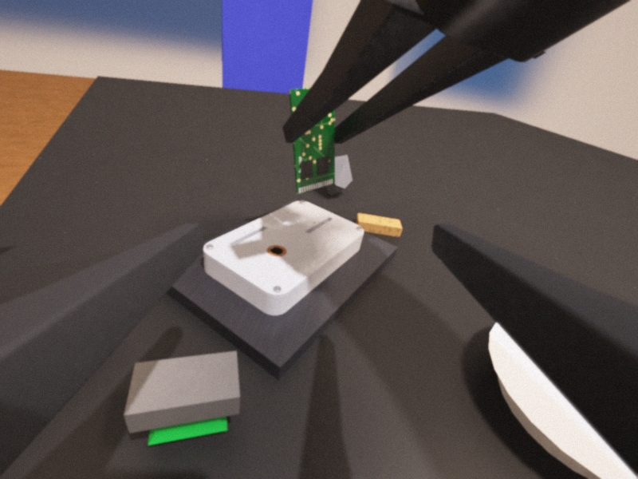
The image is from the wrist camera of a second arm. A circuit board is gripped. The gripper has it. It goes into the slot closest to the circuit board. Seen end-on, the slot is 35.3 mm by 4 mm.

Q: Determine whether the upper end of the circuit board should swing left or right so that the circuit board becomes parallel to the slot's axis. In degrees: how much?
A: right, 11°
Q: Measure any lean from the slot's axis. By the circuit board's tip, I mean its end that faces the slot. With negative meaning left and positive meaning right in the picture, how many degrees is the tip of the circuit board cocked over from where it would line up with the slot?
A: 11°
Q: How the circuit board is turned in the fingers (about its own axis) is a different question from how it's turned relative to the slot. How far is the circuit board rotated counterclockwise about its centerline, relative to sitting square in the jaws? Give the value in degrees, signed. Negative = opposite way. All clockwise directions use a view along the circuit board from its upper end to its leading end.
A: -1
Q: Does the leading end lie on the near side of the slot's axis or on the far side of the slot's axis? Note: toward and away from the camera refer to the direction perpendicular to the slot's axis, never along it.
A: near side
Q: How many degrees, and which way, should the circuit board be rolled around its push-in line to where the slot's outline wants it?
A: 20° counterclockwise.
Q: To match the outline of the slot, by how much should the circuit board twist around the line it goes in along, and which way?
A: Anticlockwise, 20°.
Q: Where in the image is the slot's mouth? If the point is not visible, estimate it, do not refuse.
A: (319, 224)
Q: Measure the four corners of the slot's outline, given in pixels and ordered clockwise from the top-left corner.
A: (304, 231), (329, 216), (333, 218), (308, 233)
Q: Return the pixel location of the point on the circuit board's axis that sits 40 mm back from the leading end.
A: (314, 131)
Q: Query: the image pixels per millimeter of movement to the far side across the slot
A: 0.6
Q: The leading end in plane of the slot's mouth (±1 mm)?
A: no
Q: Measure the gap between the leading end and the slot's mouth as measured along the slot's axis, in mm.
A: 34.4 mm
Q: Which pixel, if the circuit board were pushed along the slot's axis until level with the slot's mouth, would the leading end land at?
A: (309, 228)
